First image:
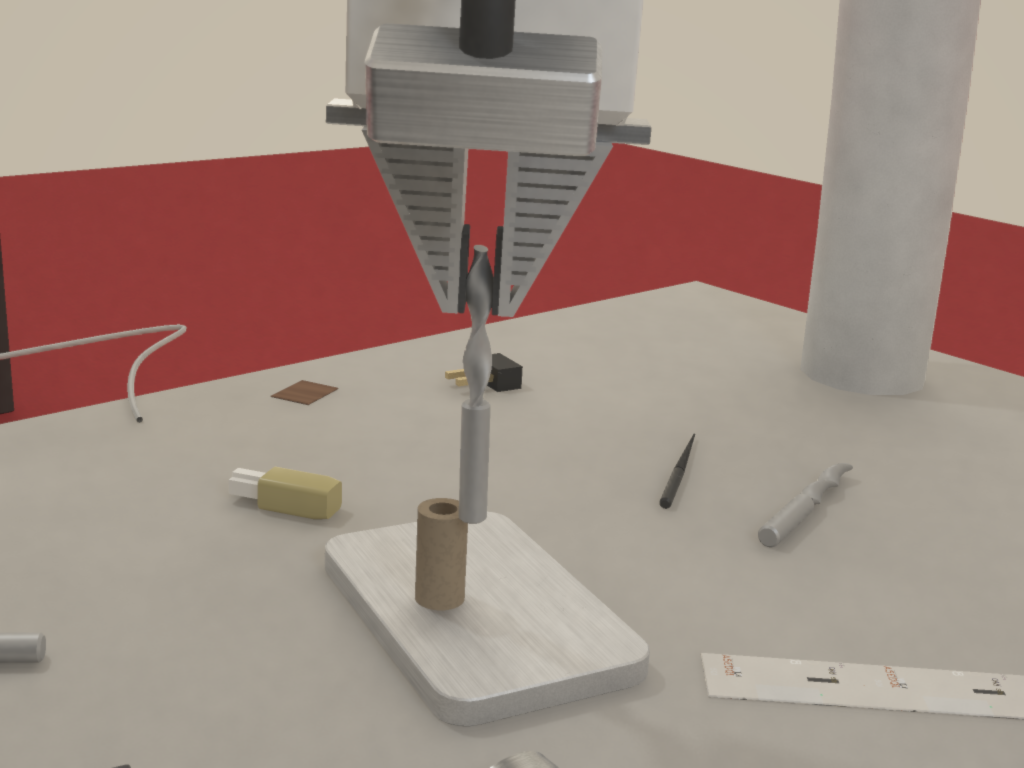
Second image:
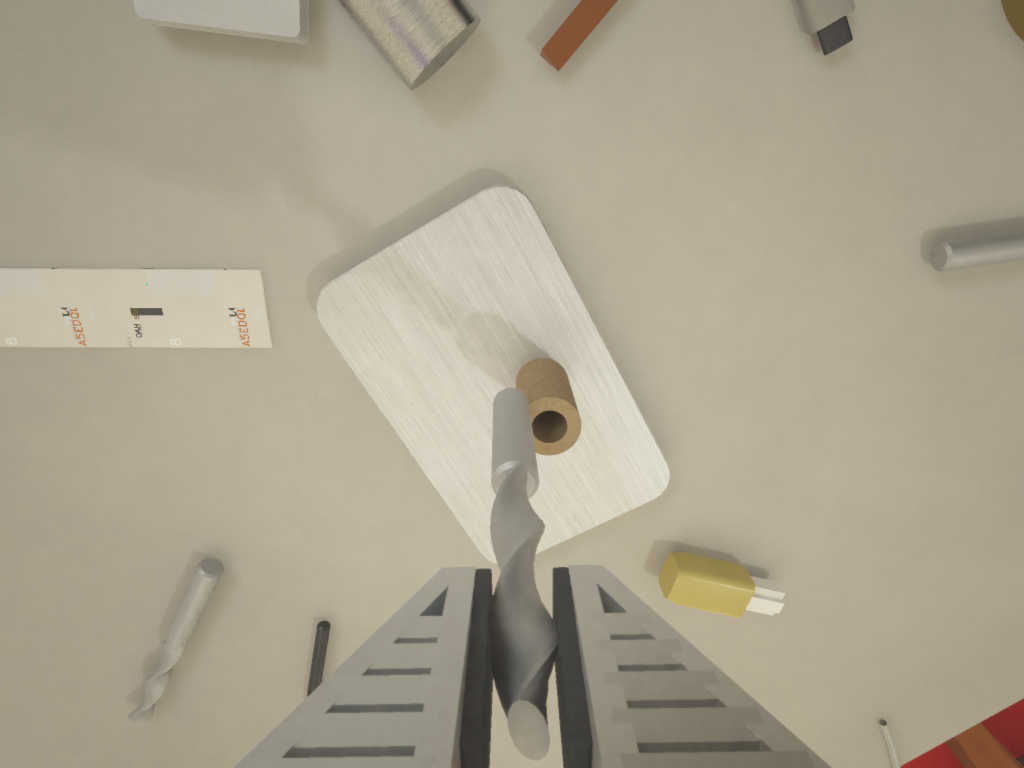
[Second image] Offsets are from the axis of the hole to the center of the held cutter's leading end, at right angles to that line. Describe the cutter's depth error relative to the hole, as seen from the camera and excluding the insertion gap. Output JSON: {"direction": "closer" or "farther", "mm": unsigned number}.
{"direction": "closer", "mm": 8.4}
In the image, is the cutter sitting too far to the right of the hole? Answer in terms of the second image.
No
